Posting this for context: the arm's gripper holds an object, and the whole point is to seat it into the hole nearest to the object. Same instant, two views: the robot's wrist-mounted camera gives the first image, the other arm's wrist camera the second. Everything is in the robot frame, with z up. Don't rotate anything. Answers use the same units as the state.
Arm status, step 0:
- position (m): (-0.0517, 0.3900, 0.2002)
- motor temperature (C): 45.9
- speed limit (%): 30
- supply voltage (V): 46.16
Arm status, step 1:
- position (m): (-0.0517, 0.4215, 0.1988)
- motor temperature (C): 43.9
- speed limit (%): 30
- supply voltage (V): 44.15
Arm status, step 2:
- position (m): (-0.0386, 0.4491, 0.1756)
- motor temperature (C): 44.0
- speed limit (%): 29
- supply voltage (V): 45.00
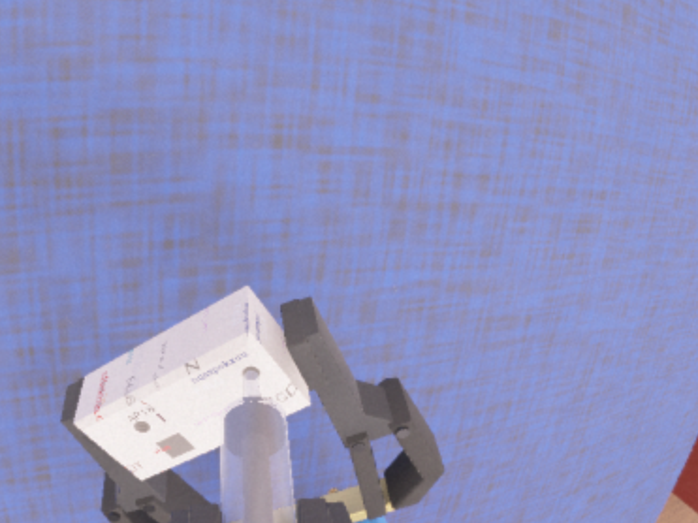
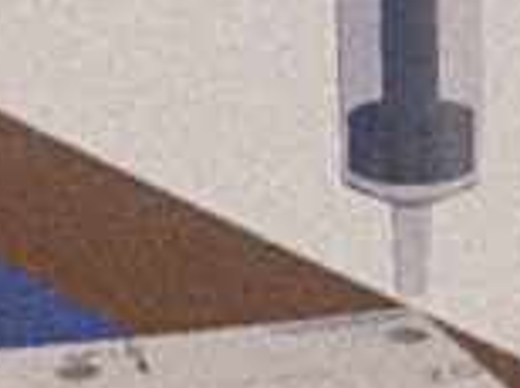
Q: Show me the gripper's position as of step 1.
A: (-0.0517, 0.4215, 0.1988)
